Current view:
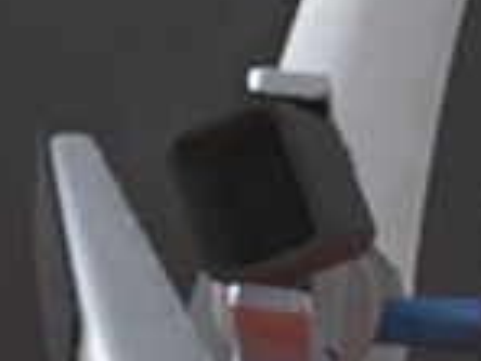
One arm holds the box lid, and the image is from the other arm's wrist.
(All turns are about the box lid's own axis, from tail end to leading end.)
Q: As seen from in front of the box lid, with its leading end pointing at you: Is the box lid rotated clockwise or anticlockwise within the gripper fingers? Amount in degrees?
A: Anticlockwise, 24°

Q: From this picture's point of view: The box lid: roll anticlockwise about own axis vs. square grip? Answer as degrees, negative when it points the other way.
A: +24

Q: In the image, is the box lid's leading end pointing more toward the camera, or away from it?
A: Toward

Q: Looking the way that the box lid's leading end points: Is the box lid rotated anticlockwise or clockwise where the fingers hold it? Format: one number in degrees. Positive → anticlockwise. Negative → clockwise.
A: -24
